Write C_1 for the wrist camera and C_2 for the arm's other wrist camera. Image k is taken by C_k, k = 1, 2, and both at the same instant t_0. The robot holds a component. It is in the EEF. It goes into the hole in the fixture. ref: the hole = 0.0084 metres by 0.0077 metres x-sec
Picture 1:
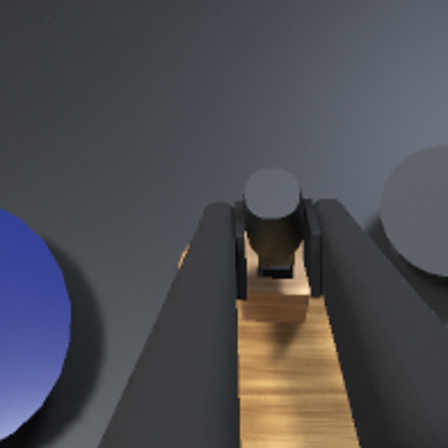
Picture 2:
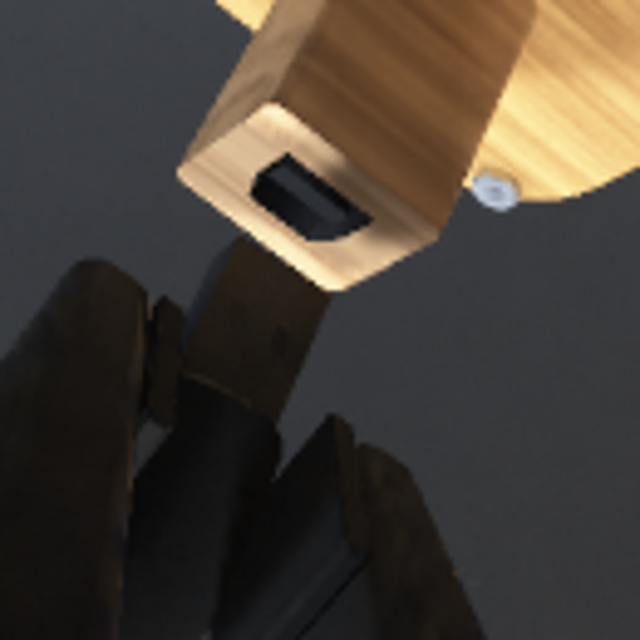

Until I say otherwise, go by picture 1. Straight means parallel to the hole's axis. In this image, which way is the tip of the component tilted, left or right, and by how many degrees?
Right, 2 degrees
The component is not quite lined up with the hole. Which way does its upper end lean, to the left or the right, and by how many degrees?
To the left, 2°
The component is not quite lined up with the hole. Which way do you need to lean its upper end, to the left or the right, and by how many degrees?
To the right, 2°
